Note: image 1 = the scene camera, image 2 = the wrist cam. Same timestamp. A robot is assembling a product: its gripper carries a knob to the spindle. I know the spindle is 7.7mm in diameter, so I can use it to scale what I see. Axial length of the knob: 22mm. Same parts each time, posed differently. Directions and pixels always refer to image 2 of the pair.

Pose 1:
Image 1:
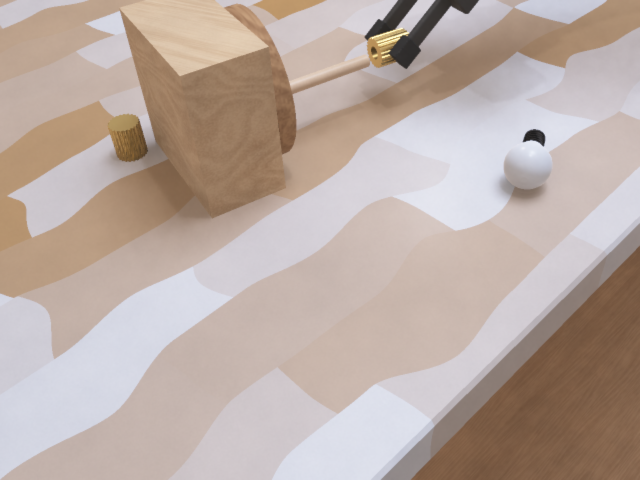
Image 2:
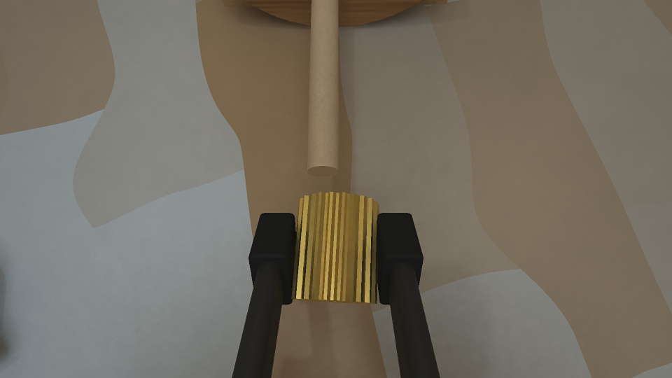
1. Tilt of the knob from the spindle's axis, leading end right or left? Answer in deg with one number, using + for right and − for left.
3
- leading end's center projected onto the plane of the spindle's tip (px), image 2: (338, 170)
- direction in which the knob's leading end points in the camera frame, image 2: [0.05, -0.95, 0.31]

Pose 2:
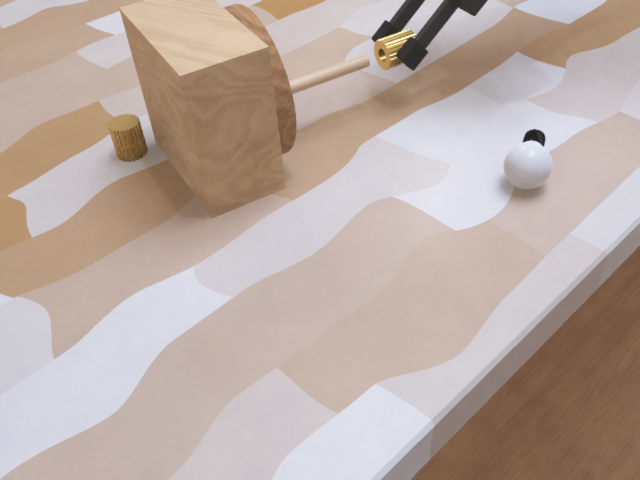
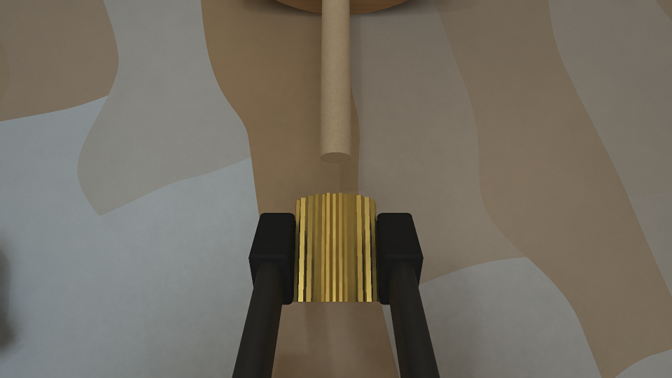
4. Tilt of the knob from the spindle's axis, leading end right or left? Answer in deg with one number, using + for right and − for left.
0
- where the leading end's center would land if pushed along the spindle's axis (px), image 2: (335, 158)
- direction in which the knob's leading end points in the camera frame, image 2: [0.00, -0.96, 0.29]

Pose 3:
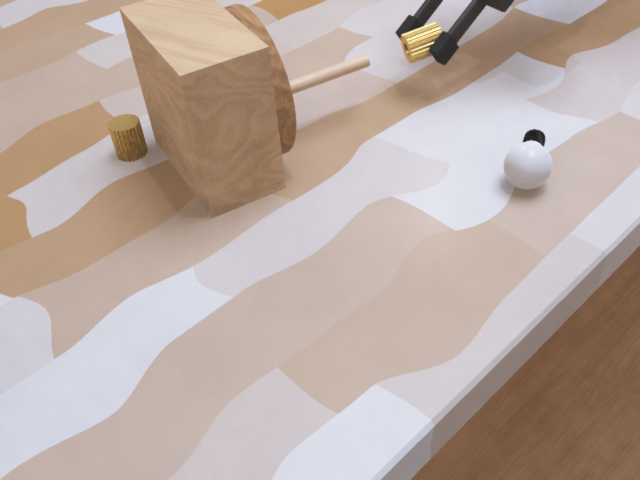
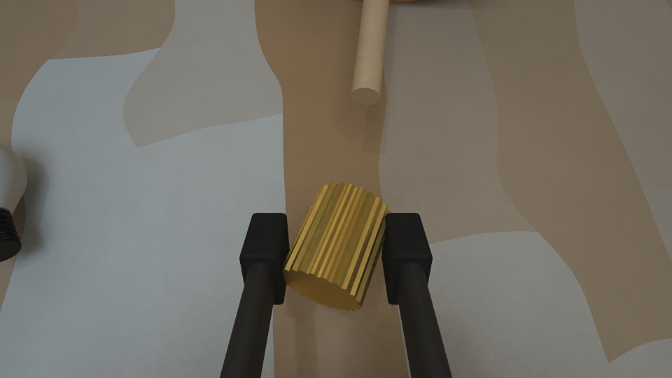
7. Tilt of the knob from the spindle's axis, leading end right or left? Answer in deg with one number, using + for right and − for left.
14
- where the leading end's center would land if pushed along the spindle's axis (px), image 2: (365, 101)
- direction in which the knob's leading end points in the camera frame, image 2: [0.36, -0.78, 0.51]

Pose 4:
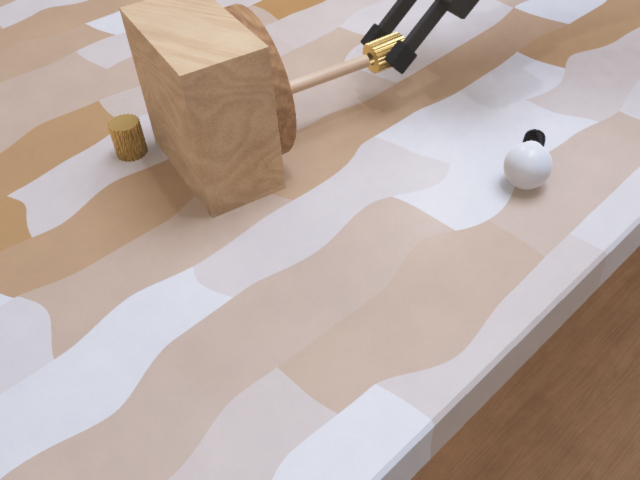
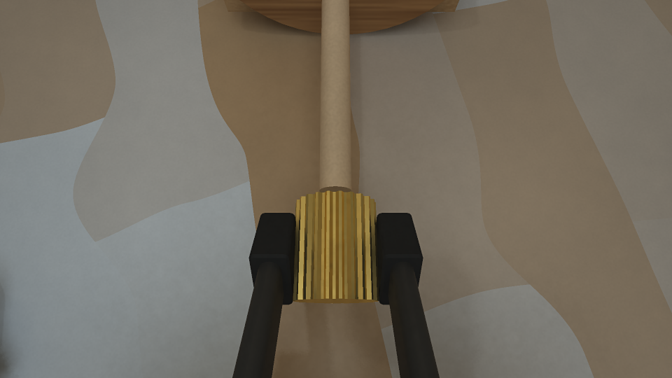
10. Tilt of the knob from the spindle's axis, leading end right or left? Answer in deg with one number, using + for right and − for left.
0
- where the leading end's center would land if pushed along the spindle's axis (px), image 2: (335, 191)
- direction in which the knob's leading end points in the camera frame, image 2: [0.00, -0.94, 0.33]
